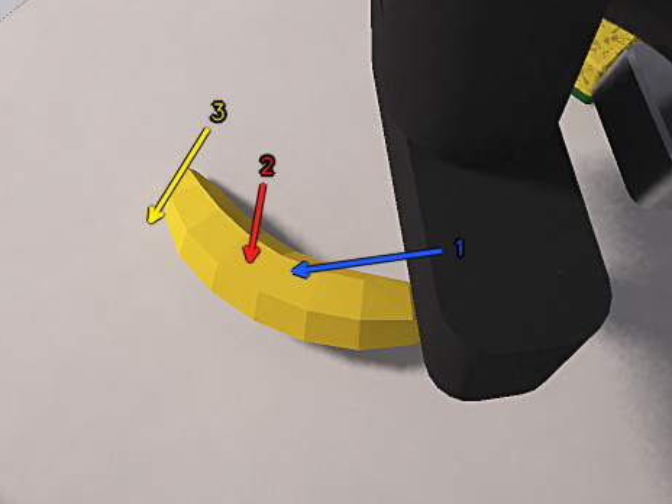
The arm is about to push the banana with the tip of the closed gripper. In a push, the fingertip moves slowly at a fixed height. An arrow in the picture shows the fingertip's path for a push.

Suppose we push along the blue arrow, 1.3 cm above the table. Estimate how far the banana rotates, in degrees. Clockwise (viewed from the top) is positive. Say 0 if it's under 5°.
9
